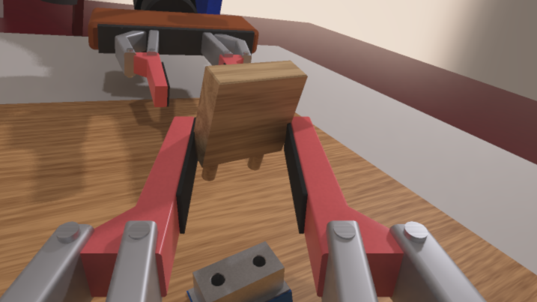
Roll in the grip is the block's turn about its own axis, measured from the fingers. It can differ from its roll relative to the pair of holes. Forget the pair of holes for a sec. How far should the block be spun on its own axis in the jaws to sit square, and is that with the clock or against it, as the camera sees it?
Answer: 28 degrees with the clock
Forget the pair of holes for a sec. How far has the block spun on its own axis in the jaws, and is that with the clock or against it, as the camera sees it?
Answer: 28 degrees against the clock
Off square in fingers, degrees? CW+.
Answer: -28°
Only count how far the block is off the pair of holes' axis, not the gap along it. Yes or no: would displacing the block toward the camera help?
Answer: Yes
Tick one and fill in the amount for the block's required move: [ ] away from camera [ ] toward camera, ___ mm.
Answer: Toward camera, 6 mm
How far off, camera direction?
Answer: 6 mm too far from the camera.
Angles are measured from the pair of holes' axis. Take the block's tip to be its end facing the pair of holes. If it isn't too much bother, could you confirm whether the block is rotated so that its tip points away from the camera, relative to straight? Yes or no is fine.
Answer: Yes
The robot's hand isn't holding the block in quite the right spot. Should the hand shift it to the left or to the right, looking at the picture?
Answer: It should shift it to the right.
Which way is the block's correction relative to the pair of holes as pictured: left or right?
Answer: Right
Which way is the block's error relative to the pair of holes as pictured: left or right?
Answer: Left
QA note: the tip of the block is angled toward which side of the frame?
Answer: Left
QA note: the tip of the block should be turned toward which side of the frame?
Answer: Right
